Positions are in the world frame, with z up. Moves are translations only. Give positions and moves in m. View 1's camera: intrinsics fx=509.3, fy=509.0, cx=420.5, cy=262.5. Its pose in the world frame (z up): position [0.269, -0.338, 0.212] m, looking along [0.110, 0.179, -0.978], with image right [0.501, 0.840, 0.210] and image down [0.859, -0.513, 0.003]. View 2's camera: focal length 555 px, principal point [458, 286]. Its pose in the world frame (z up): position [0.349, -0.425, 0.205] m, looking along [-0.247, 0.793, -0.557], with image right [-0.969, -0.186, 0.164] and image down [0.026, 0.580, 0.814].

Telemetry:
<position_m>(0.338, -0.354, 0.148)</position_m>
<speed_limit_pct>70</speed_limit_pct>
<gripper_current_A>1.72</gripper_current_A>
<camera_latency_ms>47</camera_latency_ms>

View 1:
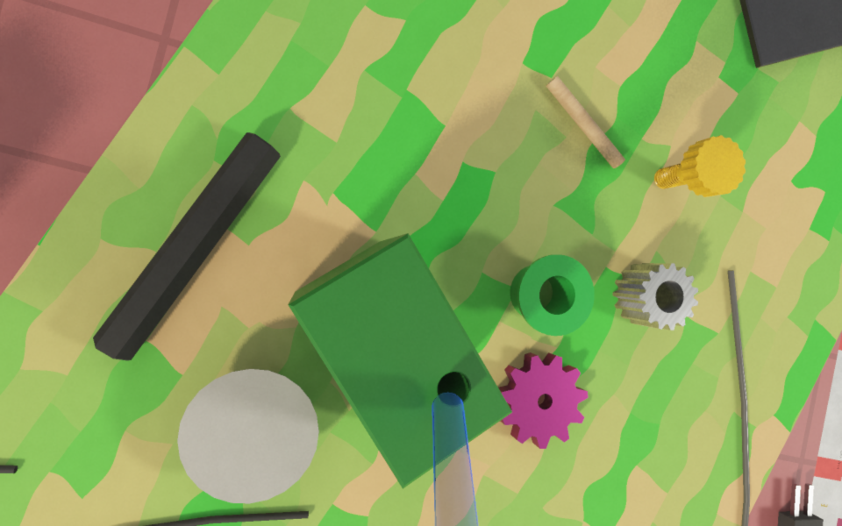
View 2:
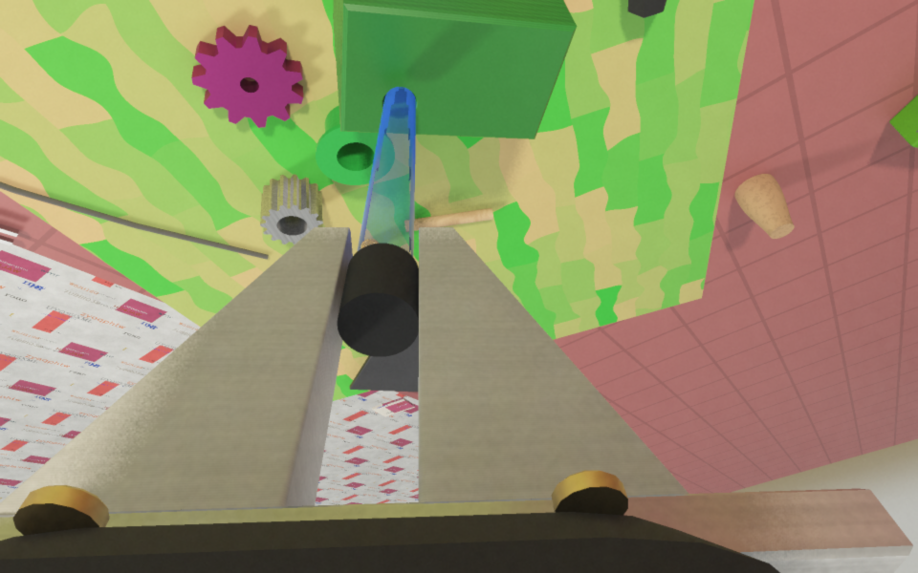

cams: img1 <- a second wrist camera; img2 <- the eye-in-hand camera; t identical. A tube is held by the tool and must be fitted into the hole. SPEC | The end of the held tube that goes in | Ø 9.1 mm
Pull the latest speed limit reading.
70%
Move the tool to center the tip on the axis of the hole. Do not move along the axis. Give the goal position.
(0.337, -0.350, 0.148)
